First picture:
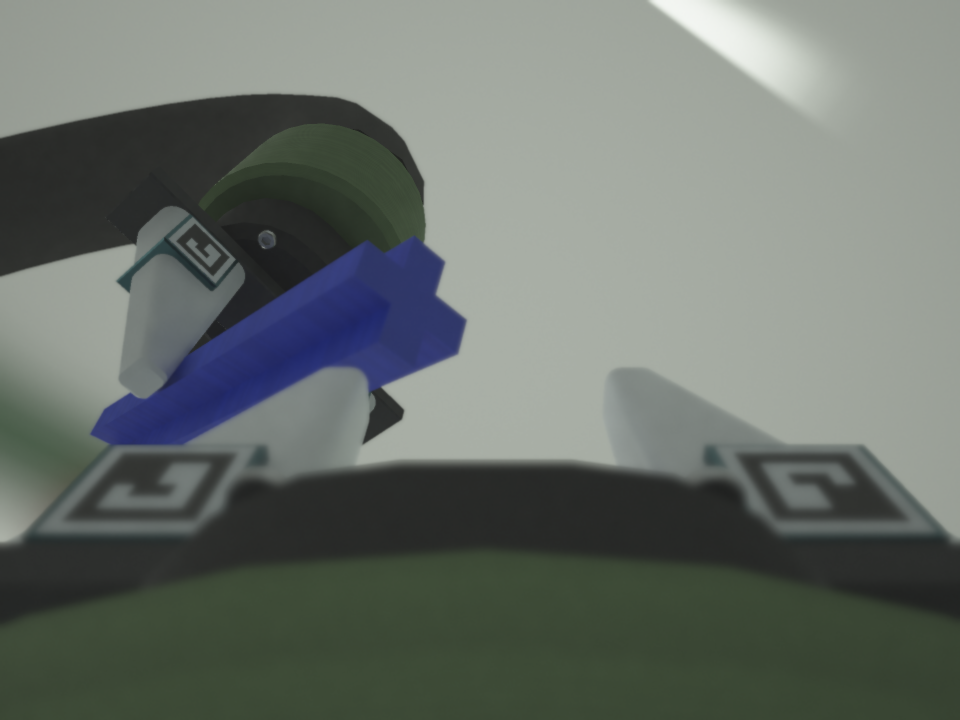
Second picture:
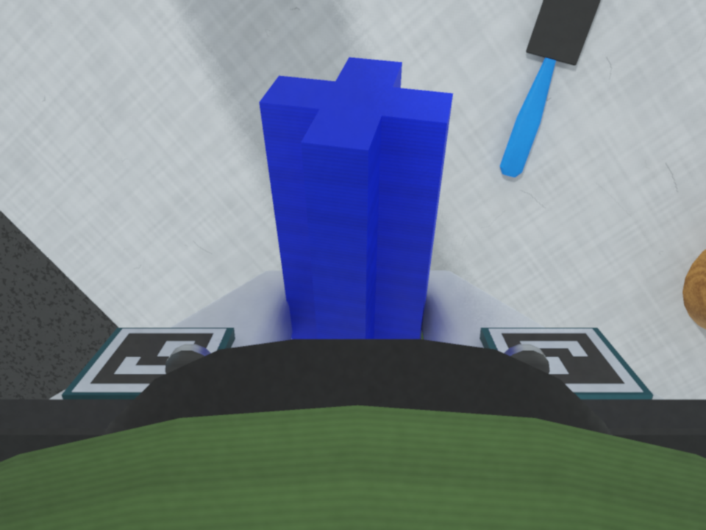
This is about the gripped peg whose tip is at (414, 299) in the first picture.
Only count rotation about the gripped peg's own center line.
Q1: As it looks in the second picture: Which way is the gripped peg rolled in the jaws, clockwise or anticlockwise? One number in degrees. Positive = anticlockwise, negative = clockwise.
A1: -13

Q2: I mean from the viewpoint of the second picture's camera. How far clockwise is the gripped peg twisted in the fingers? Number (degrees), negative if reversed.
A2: +13

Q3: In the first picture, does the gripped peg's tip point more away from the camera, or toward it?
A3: Toward

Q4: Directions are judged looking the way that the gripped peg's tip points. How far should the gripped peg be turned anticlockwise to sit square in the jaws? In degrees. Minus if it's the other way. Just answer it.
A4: +13
